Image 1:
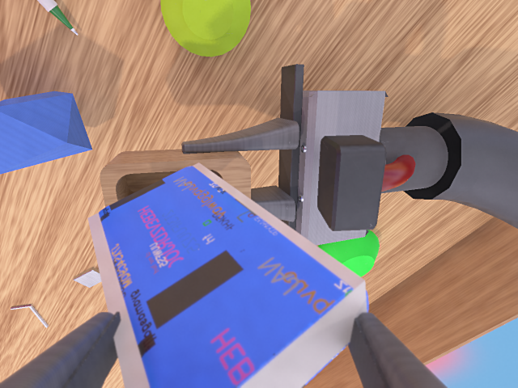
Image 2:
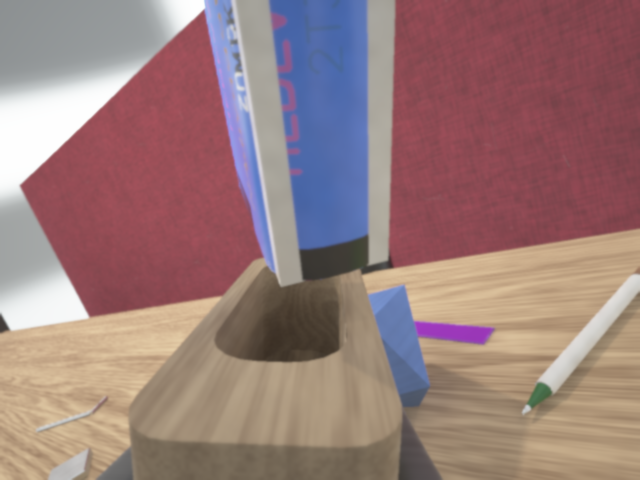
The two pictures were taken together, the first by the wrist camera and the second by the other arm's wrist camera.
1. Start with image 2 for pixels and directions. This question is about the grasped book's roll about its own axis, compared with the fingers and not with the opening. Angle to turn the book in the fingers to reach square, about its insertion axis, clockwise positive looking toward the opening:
+16°
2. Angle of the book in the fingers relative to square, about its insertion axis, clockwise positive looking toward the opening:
-16°
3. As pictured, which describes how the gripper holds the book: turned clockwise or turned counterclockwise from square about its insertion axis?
It's held turned counterclockwise from square.
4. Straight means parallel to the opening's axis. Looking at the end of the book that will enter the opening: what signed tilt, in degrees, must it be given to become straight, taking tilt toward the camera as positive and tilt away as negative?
19°
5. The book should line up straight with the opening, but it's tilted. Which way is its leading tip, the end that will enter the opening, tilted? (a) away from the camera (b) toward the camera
a
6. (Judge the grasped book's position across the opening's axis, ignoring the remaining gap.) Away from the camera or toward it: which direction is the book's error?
Away from the camera.
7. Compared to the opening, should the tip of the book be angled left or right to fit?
Left.
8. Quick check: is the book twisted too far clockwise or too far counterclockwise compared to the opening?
counterclockwise
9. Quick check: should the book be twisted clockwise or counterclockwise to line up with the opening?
clockwise
